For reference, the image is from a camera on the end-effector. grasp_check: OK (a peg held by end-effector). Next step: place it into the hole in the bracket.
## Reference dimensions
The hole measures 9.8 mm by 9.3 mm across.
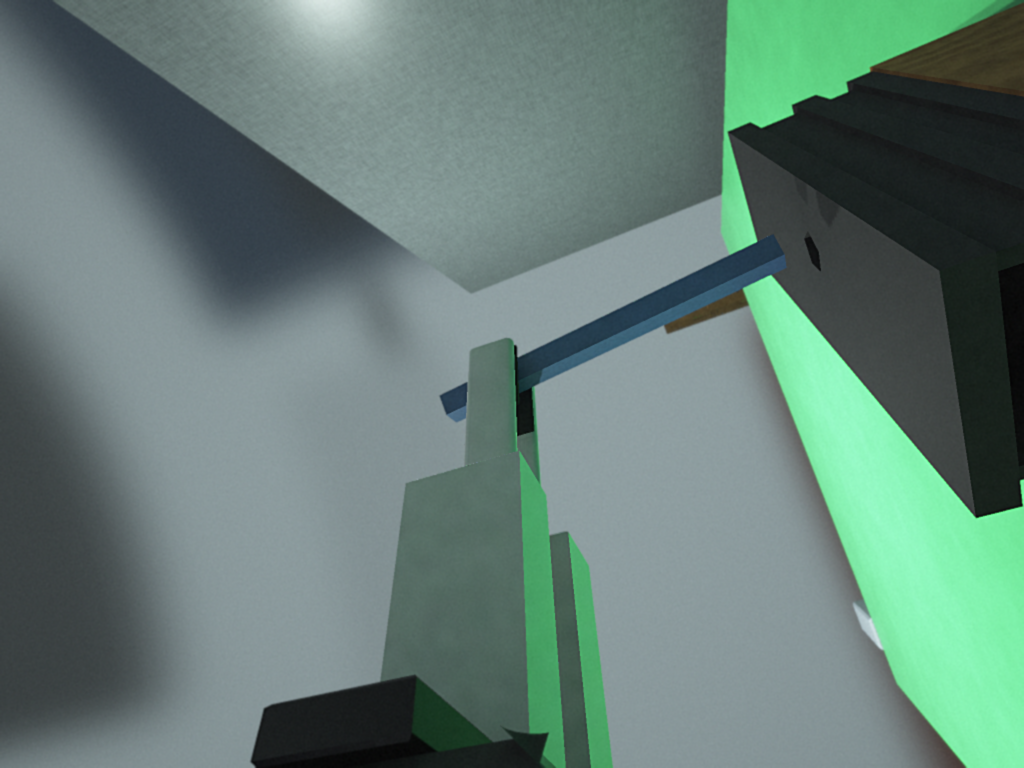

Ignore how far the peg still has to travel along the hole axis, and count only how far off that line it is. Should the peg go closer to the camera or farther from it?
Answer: Farther
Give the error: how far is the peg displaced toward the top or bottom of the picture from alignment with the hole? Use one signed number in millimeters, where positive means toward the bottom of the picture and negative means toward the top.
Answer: -3 mm
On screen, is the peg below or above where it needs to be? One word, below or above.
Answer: above
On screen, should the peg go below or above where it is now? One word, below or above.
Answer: below
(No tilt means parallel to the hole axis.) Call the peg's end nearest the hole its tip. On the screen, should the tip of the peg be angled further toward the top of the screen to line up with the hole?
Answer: No
